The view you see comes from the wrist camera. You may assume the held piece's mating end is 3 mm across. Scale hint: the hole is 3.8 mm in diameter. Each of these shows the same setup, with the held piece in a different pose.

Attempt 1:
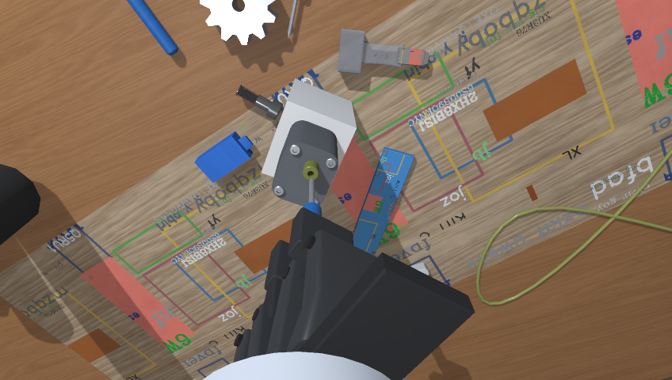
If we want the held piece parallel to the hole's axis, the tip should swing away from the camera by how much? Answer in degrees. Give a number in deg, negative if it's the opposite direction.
1
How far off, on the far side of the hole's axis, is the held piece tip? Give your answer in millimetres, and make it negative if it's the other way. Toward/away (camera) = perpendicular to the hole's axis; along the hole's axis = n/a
0.5
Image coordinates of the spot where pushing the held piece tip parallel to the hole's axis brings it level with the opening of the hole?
(312, 174)
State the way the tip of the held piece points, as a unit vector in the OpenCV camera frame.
[-0.06, -0.47, 0.88]
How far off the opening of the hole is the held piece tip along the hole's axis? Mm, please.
4.2 mm

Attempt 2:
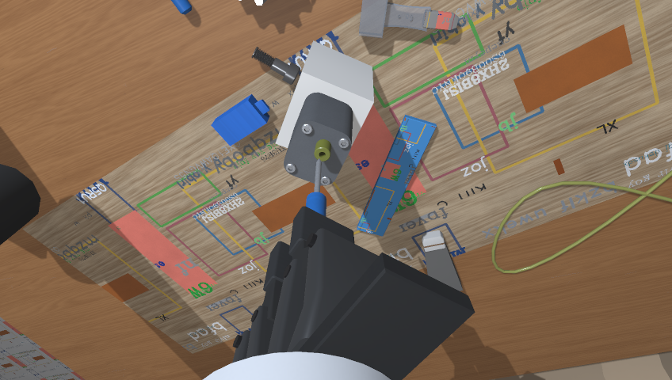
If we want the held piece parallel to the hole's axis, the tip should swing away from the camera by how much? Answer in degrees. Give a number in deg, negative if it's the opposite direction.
2
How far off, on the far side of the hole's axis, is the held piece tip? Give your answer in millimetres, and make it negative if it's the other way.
-0.4
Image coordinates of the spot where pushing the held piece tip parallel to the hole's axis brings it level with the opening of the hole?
(320, 153)
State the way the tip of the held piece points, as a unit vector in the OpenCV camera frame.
[0.00, -0.62, 0.79]
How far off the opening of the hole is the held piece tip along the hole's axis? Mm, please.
5.2 mm

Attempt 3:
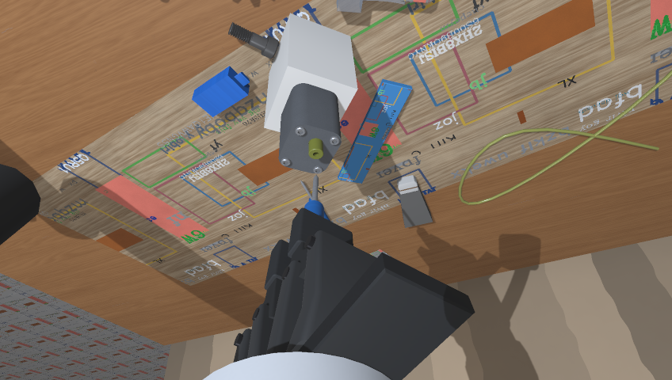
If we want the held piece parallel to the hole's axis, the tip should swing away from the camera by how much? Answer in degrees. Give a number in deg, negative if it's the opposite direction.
-21
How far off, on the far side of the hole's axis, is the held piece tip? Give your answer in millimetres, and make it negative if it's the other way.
-7.1
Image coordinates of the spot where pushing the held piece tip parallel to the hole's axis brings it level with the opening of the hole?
(315, 146)
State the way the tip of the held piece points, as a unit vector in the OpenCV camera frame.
[-0.02, -0.49, 0.87]
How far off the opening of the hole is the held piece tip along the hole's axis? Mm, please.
23.4 mm

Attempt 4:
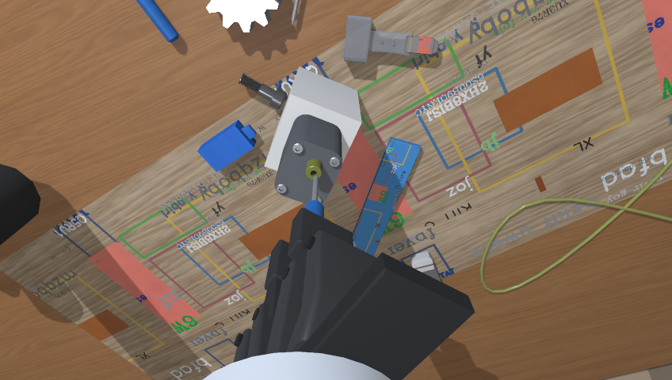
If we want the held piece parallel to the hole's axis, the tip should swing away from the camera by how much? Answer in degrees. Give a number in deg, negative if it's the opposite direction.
-2
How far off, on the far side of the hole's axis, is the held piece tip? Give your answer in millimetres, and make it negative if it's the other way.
0.7
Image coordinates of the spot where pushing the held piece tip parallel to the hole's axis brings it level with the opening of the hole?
(316, 174)
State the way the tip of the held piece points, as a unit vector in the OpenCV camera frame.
[-0.02, -0.49, 0.87]
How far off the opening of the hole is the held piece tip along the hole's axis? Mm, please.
0.2 mm

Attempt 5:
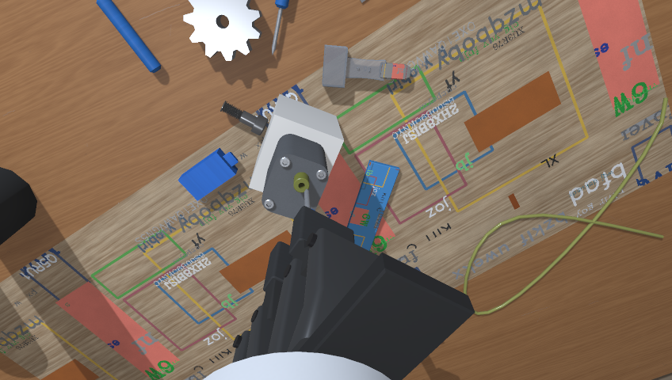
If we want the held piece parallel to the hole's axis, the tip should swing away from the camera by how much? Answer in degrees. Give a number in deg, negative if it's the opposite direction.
-2
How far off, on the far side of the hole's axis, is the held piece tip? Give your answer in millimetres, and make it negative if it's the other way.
1.9
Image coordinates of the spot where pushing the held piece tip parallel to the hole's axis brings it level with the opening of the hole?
(306, 188)
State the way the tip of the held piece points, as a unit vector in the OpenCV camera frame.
[-0.10, -0.38, 0.92]
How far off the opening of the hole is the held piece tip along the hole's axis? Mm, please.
0.9 mm

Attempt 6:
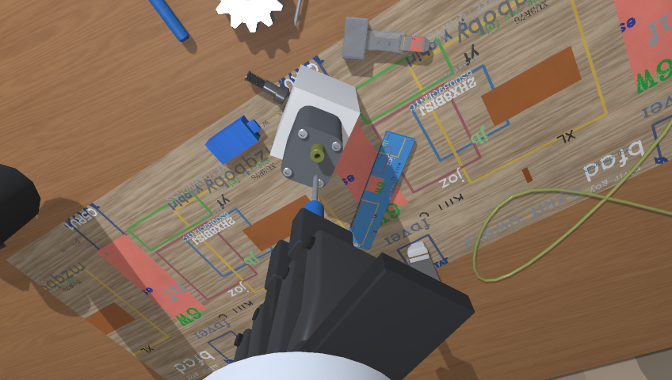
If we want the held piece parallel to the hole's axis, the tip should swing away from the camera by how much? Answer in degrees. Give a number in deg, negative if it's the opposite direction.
0
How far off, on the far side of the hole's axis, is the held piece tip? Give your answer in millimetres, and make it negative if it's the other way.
0.0
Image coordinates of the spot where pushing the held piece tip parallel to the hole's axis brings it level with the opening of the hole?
(317, 156)
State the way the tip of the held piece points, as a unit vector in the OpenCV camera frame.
[-0.02, -0.49, 0.87]
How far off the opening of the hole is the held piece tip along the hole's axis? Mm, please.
24.9 mm

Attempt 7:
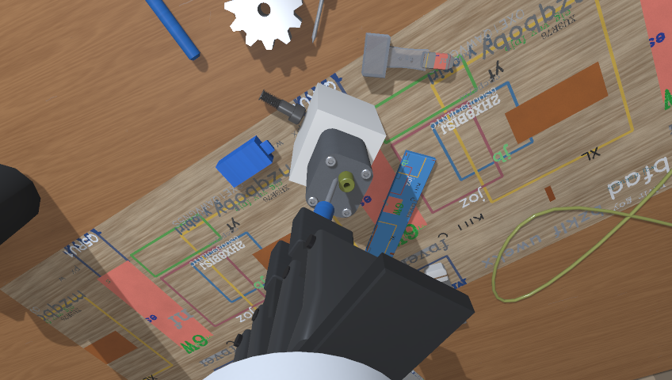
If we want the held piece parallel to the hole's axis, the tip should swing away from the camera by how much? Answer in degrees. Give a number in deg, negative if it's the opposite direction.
-2
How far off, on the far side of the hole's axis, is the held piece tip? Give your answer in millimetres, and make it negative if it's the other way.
-6.0
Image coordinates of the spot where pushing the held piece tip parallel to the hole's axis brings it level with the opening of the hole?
(336, 177)
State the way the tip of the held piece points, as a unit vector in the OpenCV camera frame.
[0.16, -0.46, 0.88]
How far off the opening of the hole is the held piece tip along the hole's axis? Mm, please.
0.7 mm

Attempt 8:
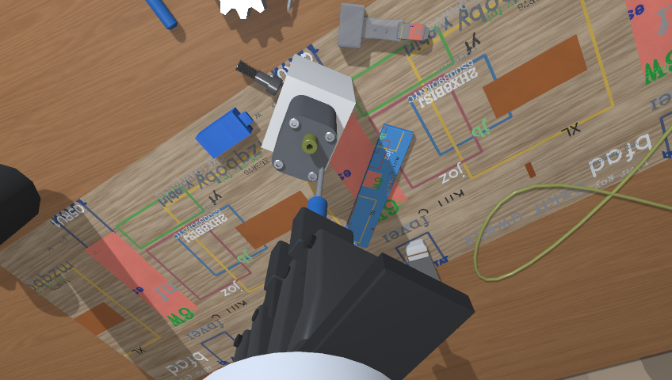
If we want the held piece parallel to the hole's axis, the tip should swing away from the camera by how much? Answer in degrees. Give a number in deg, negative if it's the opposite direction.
4
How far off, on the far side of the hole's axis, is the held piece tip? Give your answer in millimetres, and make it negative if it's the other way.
5.1
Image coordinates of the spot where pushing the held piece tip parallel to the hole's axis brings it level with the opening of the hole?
(322, 156)
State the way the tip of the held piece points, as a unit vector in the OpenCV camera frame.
[0.03, -0.55, 0.84]
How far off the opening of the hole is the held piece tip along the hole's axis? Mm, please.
14.7 mm
